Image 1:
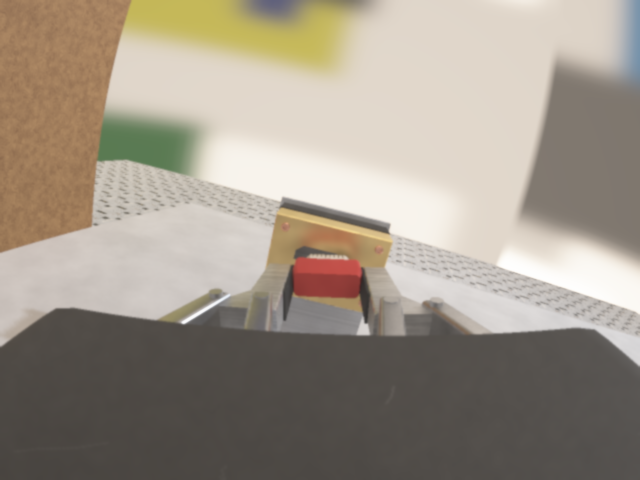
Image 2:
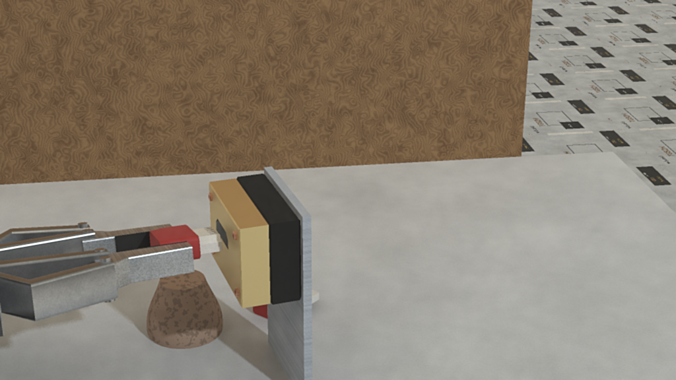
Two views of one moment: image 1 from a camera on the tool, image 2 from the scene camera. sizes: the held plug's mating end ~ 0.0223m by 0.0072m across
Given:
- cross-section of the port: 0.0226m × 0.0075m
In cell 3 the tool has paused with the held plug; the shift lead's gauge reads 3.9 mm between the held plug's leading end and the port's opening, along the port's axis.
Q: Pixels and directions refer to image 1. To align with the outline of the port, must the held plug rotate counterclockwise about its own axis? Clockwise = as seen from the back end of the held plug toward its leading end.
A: No
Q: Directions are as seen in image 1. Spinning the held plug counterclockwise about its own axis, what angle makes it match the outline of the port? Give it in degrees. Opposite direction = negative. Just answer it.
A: -12
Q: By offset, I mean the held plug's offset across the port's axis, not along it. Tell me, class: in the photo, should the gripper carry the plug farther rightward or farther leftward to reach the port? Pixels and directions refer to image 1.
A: It should carry it farther leftward.
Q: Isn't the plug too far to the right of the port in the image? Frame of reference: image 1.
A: Yes
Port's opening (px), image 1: (318,257)
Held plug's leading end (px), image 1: (327,262)
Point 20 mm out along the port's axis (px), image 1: (315,272)
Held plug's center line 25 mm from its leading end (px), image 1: (326,282)
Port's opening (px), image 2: (221,232)
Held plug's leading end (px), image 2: (216,237)
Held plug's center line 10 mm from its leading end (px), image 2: (194,240)
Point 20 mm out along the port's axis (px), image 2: (179,238)
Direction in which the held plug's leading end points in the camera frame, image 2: [0.94, -0.13, 0.32]
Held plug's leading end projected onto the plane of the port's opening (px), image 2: (224,236)
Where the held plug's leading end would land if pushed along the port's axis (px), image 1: (327,259)
